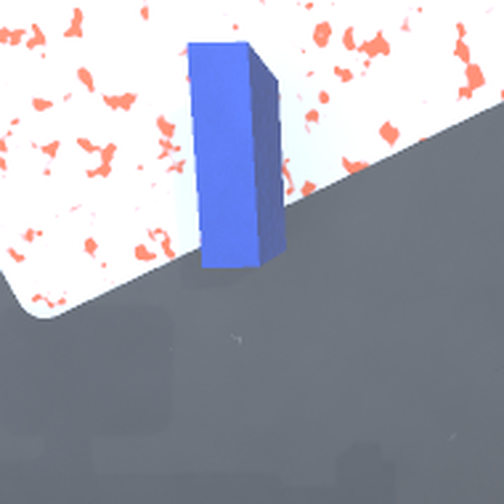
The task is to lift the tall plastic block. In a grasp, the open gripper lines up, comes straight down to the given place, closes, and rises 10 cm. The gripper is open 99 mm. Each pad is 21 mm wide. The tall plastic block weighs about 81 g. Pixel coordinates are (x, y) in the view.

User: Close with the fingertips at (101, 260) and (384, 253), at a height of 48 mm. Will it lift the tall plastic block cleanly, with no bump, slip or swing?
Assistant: Yes.
